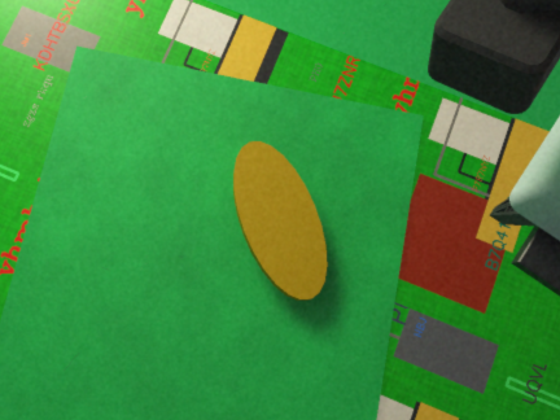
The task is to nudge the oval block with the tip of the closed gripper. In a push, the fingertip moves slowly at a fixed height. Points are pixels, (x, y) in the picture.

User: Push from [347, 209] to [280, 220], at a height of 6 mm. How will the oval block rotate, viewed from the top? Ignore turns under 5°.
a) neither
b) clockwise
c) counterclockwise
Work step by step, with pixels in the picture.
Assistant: In the picture, it goes mostly left.
The center of mass is at [278, 220].
The push's line passes through the center of mass.
Pushing left, through the center of mass, slides it with almost no turn.
Answer: a
